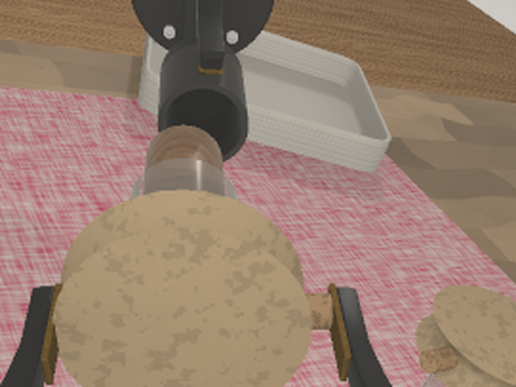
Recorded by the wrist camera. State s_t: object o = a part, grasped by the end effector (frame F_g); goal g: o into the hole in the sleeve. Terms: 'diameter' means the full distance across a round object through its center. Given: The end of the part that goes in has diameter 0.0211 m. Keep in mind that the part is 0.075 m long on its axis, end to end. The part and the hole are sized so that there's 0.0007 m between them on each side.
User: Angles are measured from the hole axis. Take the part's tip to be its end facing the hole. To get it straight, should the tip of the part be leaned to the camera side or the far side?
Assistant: Lean it 2° to the camera side.
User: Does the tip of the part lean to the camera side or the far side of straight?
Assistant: It leans to the far side, by 2°.
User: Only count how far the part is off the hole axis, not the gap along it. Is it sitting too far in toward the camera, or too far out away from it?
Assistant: Too far out away from it
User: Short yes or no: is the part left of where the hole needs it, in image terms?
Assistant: Yes
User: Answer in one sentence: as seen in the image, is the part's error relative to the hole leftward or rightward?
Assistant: Its error is leftward.
